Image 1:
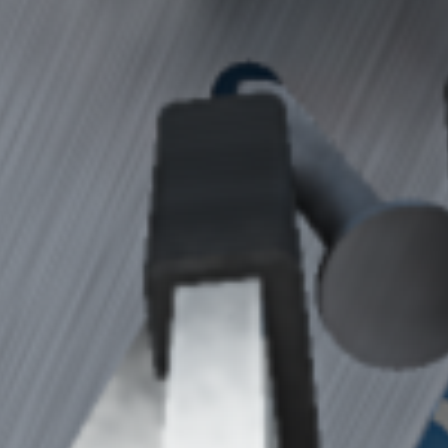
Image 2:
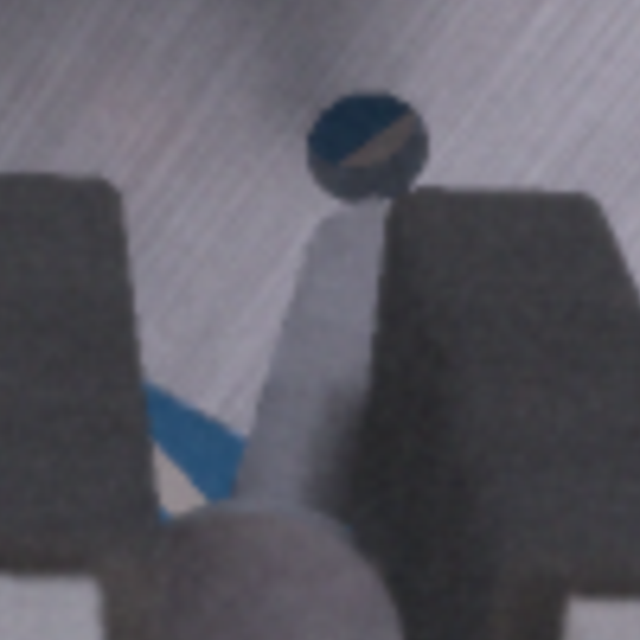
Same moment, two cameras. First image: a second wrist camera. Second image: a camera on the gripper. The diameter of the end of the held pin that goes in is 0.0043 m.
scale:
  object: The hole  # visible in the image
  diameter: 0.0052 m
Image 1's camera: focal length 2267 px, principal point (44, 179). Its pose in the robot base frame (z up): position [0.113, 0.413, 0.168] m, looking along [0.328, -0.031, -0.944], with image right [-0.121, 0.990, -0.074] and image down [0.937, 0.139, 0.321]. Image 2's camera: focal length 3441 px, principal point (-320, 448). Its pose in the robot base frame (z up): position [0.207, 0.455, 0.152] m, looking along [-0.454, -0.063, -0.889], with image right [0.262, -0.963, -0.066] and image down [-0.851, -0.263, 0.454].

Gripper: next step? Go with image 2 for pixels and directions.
Swing the held pin's rear end 11° right and 5° farther from the camera, pivoting on its tip. Move the held pin 0.0014 m closer to the camera. Then push it straight in.
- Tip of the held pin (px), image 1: (243, 86)
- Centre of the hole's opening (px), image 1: (247, 97)
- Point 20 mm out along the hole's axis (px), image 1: (250, 188)
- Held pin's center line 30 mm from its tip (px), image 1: (357, 228)
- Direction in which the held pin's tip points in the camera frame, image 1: [-0.13, -0.31, 0.94]
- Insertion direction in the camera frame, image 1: [0.07, -0.32, 0.94]
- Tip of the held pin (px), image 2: (373, 201)
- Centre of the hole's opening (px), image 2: (367, 148)
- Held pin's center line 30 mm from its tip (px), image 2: (290, 509)
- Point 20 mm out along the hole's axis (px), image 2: (427, 349)
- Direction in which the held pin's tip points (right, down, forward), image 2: [0.27, -0.42, 0.87]
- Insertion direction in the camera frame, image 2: [0.07, -0.45, 0.89]
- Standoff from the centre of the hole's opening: 0.0023 m
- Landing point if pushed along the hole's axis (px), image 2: (367, 181)
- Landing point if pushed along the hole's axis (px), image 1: (243, 77)
